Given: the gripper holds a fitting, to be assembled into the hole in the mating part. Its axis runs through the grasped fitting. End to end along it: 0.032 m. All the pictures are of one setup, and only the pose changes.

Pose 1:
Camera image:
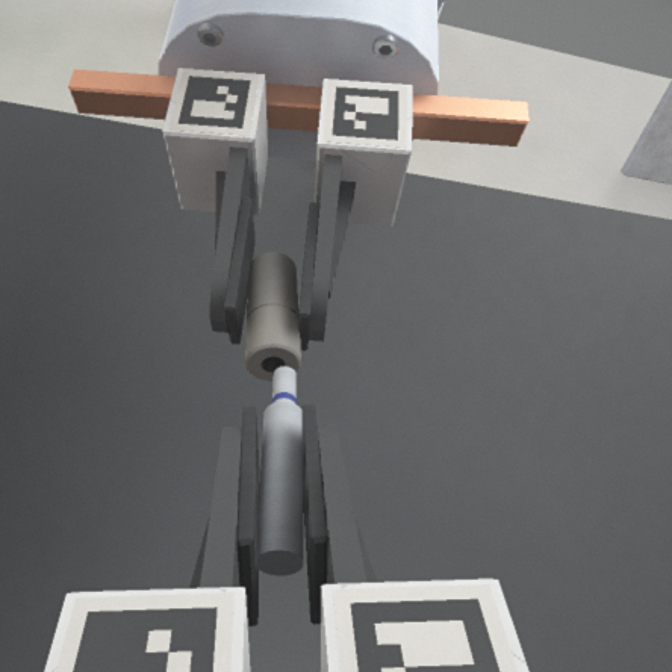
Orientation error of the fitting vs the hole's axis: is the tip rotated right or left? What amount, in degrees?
2° right

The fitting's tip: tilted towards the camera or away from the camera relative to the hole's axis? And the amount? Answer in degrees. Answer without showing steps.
3° away
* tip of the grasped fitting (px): (284, 374)

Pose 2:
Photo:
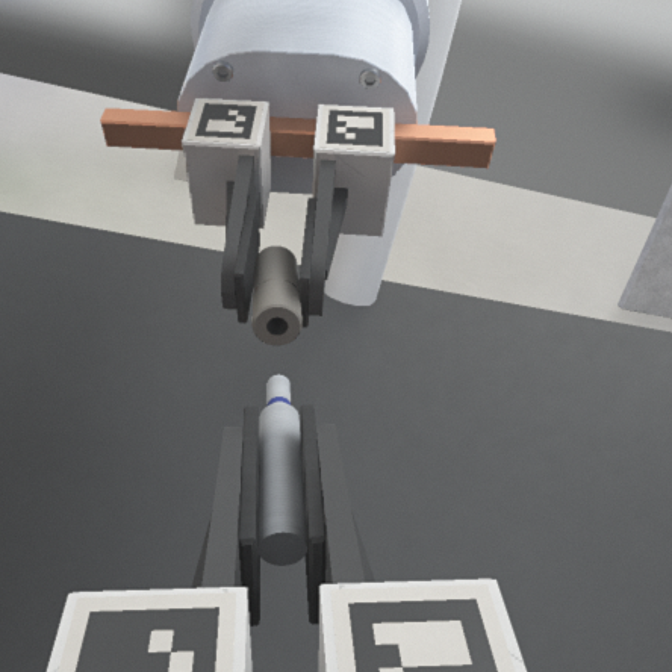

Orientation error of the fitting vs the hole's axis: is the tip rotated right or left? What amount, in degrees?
0°

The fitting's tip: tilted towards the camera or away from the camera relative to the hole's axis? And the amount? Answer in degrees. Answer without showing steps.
0°
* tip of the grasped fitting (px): (278, 383)
